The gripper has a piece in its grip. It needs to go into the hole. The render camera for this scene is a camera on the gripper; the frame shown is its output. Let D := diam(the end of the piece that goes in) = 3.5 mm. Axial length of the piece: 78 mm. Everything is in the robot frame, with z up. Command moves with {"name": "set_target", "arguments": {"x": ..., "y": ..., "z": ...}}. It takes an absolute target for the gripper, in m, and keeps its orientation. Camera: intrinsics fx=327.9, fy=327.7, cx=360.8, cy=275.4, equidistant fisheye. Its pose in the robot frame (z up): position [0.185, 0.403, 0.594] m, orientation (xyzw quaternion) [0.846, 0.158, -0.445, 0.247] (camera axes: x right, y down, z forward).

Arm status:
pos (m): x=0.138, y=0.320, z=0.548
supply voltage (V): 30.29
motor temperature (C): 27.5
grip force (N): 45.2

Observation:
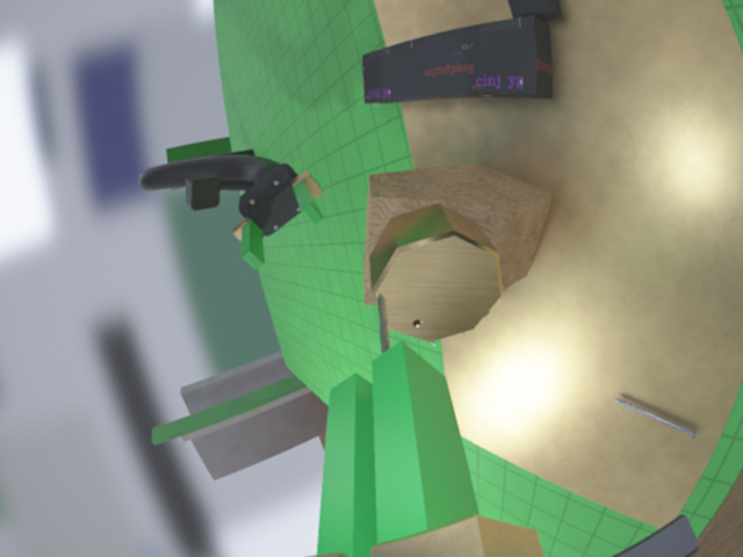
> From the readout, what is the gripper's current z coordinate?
0.548 m

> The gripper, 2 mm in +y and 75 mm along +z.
{"name": "set_target", "arguments": {"x": 0.138, "y": 0.322, "z": 0.623}}
